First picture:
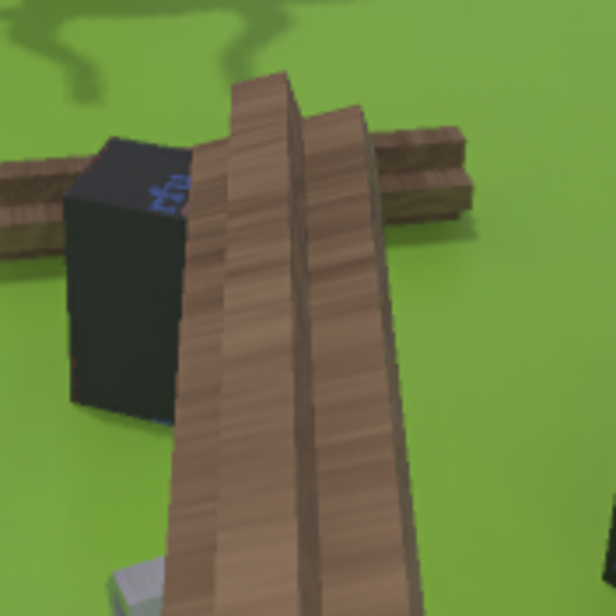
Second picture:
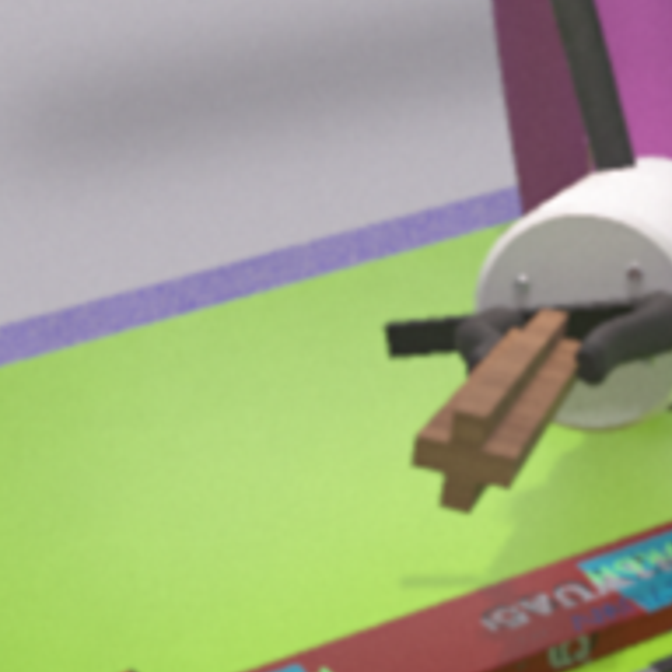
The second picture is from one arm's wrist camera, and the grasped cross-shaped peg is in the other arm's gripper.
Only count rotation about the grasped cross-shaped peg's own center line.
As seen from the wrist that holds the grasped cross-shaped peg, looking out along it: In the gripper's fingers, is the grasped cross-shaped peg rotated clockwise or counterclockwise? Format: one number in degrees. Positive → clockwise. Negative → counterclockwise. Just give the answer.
-18
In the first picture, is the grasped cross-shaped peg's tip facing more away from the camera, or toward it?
Away
